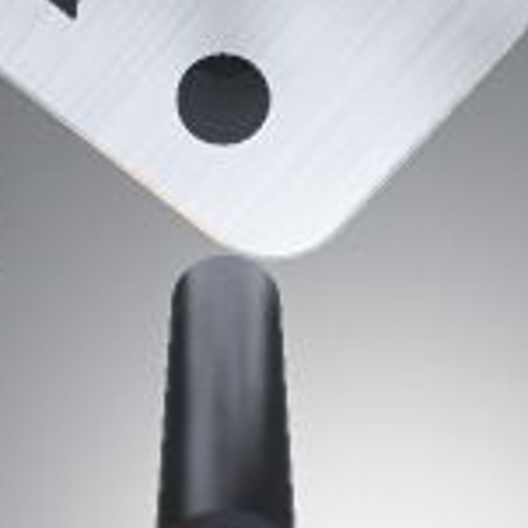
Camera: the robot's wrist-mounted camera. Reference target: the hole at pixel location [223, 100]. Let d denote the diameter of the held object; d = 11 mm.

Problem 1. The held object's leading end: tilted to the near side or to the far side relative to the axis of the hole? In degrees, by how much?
0 deg
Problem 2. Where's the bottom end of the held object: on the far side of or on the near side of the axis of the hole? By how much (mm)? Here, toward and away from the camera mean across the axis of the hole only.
9.1 mm to the far side
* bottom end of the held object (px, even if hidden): (226, 300)
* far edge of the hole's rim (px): (223, 146)
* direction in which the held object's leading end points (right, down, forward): [0.00, -0.49, 0.87]
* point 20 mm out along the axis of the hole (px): (222, 157)
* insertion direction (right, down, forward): [0.00, -0.49, 0.87]
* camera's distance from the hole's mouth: 19.9 cm
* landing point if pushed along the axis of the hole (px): (226, 173)
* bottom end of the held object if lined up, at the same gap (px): (222, 216)
